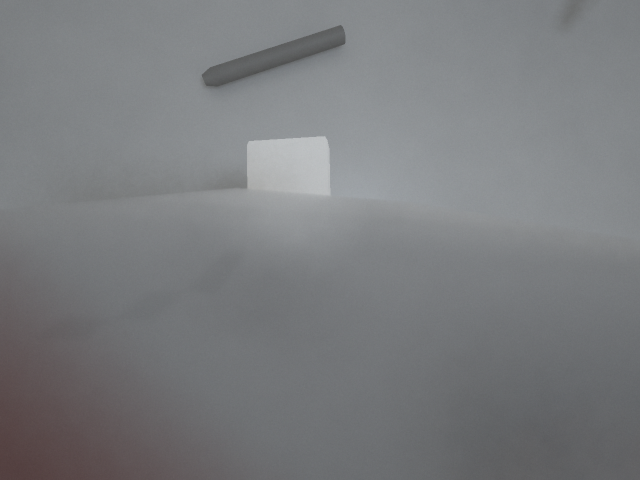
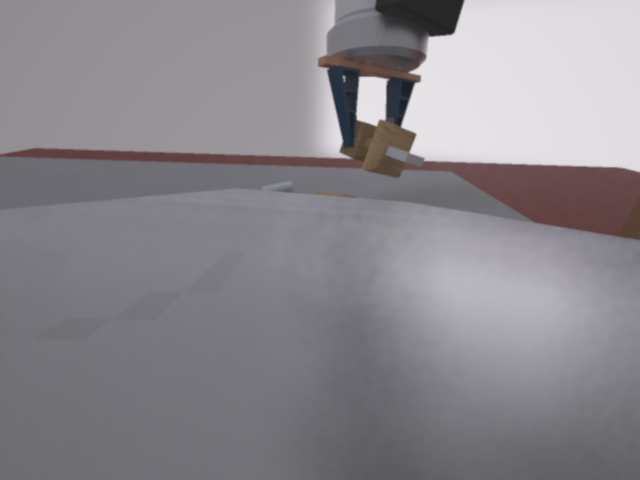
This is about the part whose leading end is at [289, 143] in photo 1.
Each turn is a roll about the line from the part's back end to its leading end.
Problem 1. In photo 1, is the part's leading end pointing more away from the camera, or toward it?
away
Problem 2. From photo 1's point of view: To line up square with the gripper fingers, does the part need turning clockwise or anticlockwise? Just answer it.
clockwise
